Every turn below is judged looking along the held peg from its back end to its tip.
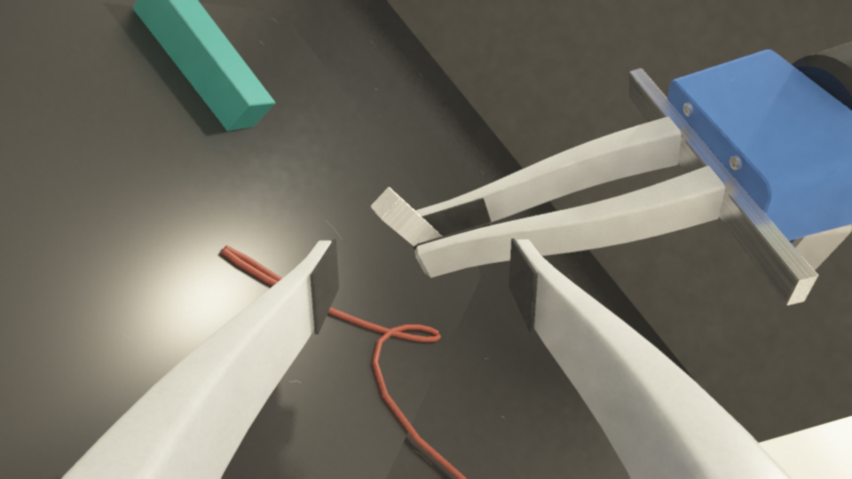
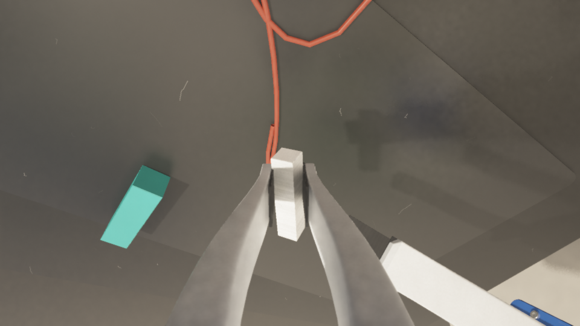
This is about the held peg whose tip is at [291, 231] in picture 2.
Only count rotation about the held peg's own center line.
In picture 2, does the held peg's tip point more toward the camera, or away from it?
Away
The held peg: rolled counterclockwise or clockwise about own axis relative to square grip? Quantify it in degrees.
Clockwise, 26°
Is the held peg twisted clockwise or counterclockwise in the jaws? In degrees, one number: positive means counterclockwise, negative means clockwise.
-26
